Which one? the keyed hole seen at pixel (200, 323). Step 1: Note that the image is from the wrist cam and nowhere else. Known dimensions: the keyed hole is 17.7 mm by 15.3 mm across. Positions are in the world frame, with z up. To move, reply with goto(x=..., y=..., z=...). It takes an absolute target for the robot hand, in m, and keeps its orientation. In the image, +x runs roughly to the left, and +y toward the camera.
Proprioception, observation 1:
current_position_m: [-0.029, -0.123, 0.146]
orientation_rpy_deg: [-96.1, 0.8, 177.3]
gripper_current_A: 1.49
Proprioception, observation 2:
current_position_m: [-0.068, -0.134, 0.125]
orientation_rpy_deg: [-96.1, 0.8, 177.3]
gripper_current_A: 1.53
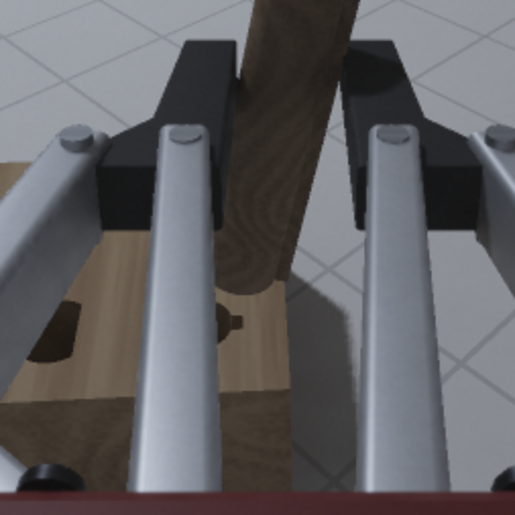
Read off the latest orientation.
[-96.1, 0.8, 177.3]
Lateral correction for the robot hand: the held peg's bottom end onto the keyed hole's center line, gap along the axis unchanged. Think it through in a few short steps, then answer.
Now at [-0.068, -0.134, 0.125]
Move by [0.011, -0.021, 0.000]
x: -0.068 + 0.011 = -0.057
y: -0.134 - 0.021 = -0.155
z: 0.125 + 0.000 = 0.125
Answer: goto(x=-0.057, y=-0.155, z=0.125)
